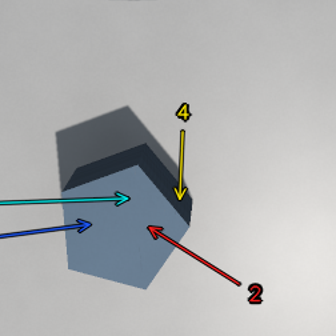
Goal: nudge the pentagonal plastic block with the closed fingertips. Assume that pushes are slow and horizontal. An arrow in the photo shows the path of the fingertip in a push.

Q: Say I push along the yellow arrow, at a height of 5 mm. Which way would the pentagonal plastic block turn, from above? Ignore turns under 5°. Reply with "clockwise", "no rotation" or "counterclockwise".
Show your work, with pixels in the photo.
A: The push goes from [182, 131] to [179, 199].
In the photo, it goes mostly down.
The center of mass is at [125, 214]. Projected to the push's height, it's at [128, 206].
The push's line passes right of the center of mass.
Pushing down, right of the center of mass, turns it clockwise.
Answer: clockwise
